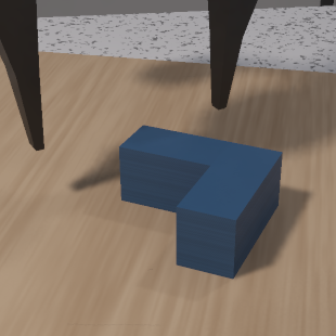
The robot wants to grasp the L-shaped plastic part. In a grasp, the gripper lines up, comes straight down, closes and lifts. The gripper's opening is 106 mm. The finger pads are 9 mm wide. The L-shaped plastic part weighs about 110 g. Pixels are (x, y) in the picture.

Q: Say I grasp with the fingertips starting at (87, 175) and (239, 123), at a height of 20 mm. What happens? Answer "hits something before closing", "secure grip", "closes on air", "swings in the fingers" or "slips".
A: secure grip
